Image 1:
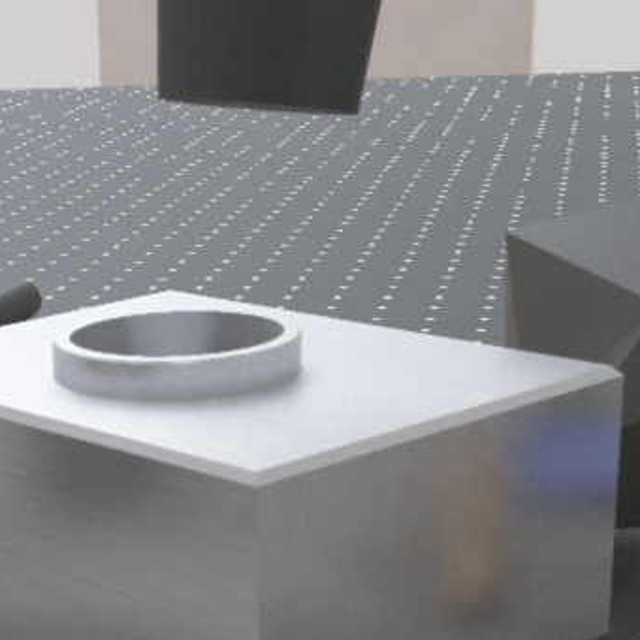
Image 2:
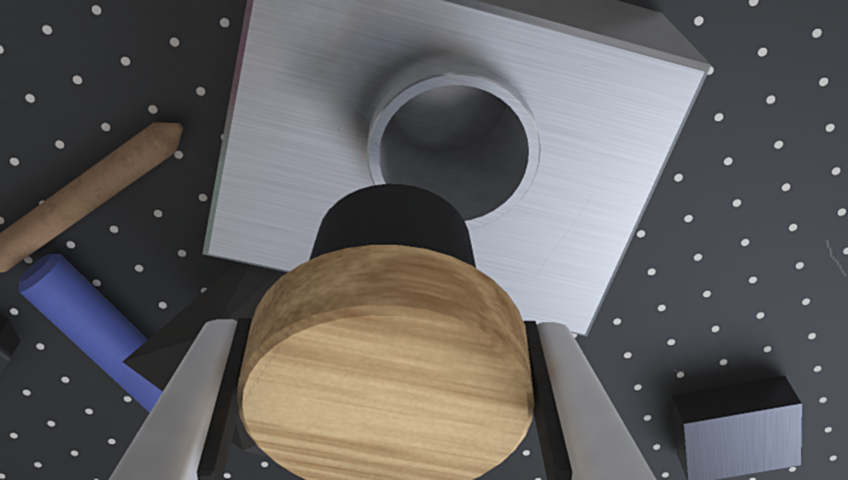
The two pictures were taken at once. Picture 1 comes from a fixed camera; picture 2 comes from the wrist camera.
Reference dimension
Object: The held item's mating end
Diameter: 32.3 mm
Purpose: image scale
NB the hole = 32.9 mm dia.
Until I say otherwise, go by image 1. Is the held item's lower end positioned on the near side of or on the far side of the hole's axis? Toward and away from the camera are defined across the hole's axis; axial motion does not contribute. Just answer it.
Near side

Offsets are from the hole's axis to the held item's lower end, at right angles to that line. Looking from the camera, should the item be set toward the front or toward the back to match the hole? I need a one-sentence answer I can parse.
It should be set toward the back.

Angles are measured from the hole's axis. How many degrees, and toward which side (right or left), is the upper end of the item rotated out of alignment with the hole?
7° to the right

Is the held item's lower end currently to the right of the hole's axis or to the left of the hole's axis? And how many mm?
12.6 mm right

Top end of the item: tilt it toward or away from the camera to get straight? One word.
toward

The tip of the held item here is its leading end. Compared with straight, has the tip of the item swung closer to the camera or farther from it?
closer
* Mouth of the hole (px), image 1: (176, 332)
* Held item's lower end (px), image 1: (257, 106)
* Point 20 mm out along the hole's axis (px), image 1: (172, 198)
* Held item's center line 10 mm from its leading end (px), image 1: (265, 33)
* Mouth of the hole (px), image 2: (454, 156)
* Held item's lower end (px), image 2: (393, 245)
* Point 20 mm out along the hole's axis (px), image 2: (459, 199)
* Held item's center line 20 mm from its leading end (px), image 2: (390, 322)
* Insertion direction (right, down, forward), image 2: [-0.03, -0.50, 0.86]
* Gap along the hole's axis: 33.0 mm
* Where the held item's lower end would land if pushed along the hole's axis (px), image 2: (394, 168)
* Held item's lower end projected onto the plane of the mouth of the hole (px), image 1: (260, 336)

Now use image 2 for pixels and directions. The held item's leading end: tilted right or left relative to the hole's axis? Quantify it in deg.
3° right
